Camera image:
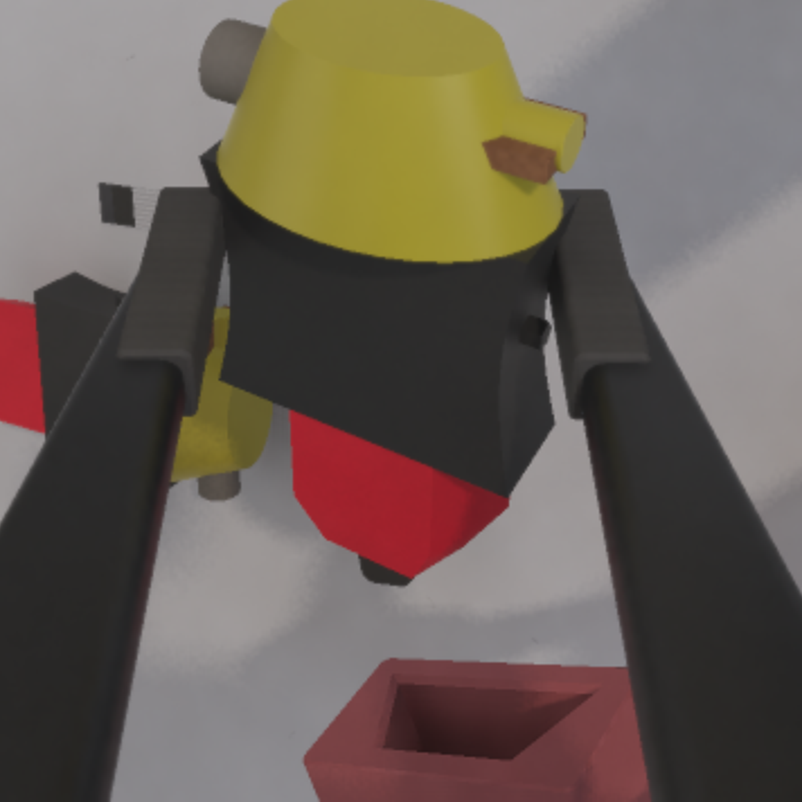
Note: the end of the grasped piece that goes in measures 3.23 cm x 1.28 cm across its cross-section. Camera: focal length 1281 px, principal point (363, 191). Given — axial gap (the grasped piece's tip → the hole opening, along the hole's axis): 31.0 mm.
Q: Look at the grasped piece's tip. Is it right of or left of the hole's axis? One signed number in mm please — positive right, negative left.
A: -2.2

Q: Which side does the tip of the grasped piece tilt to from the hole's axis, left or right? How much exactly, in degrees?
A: 14.5° left

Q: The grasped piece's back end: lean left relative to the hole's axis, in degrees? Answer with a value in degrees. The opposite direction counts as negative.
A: -14.5

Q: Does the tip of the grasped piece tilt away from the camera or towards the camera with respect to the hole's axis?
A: away

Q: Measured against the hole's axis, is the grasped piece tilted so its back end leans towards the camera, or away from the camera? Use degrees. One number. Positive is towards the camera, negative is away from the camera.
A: 27.4

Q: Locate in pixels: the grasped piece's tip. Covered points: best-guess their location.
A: (382, 538)

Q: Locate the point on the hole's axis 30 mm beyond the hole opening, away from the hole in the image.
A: (398, 535)

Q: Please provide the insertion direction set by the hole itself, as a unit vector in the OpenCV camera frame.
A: [0.34, 0.93, 0.16]

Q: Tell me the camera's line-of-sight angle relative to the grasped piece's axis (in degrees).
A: 41.0

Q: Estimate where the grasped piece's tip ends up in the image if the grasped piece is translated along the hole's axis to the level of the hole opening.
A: (454, 725)

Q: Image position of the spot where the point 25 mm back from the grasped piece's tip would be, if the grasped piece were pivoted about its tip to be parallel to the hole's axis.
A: (321, 379)
